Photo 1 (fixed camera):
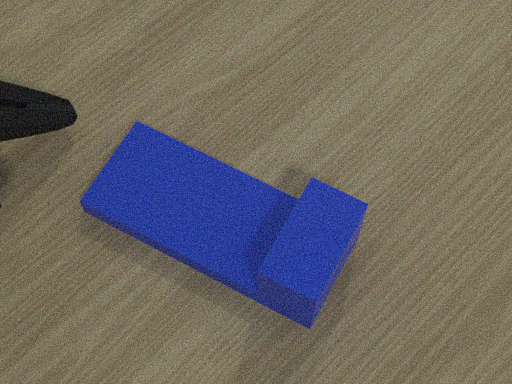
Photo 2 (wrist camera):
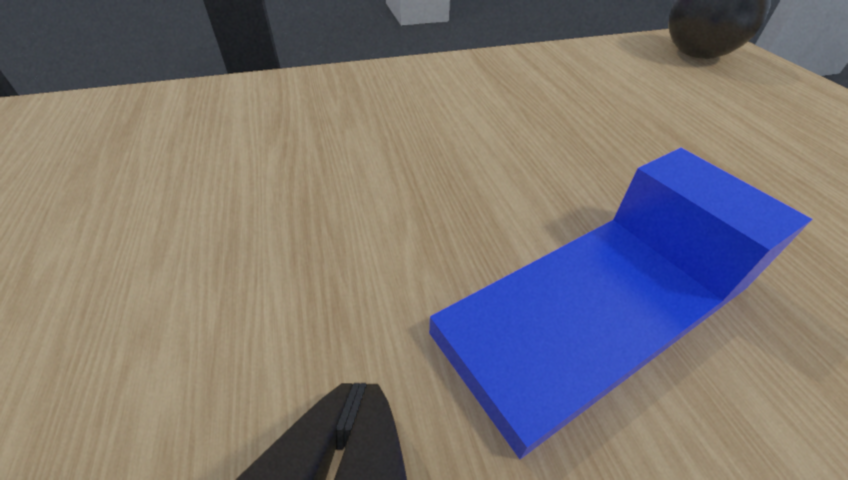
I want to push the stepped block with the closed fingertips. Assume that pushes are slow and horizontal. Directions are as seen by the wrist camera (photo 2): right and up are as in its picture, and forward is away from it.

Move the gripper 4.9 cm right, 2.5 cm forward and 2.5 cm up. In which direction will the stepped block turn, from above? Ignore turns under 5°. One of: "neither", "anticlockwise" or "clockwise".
clockwise
